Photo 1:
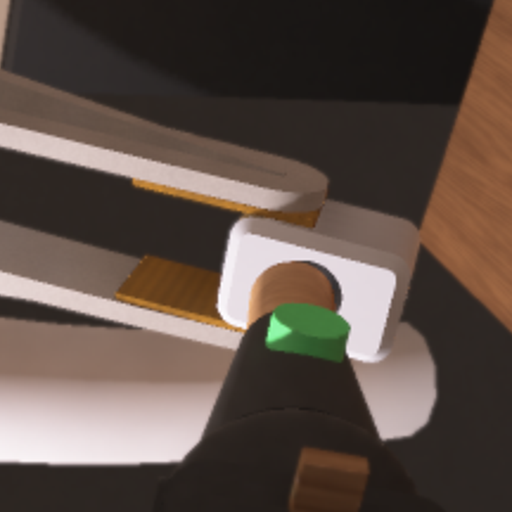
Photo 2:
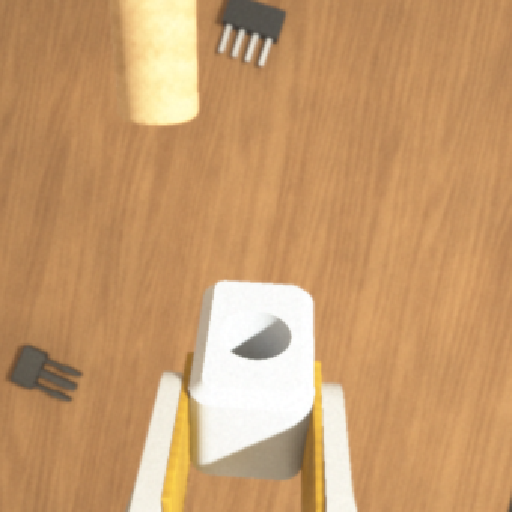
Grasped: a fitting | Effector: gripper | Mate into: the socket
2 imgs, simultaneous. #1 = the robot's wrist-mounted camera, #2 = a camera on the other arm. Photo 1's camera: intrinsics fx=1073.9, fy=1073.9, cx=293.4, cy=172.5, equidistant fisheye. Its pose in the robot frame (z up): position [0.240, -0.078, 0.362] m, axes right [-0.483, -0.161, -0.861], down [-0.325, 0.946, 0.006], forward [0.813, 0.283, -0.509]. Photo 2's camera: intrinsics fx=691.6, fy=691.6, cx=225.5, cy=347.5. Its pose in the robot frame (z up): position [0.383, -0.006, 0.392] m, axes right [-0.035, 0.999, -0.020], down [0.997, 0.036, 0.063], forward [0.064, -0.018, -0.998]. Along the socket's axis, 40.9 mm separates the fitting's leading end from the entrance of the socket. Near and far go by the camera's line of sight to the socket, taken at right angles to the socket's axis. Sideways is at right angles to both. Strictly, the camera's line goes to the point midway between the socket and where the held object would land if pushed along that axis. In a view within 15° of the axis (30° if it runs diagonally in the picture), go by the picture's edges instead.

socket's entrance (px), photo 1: x=305, y=295
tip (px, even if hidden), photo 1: x=291, y=299
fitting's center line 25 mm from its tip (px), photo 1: x=291, y=379
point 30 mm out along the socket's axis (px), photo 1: x=268, y=365
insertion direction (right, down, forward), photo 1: [0.20, -0.26, 0.95]
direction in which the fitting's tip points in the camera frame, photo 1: [0.00, -0.27, 0.96]
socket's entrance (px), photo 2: x=255, y=334
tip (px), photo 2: x=158, y=114
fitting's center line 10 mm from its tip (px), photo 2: x=154, y=41
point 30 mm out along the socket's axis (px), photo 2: x=266, y=194
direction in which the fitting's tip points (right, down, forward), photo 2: [0.00, 0.84, 0.55]
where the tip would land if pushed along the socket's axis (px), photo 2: x=168, y=319
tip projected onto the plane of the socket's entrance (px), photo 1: x=338, y=212

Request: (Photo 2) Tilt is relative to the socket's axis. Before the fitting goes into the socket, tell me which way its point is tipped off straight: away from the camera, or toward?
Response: Toward

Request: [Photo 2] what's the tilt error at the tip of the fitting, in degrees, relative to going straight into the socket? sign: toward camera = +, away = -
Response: +11°

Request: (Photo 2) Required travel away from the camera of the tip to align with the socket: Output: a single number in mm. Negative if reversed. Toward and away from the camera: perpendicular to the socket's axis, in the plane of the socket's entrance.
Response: -3.9

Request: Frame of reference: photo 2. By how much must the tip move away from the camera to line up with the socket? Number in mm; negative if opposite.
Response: -3.9

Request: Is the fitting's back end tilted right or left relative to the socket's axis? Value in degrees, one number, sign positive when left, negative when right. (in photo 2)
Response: 1
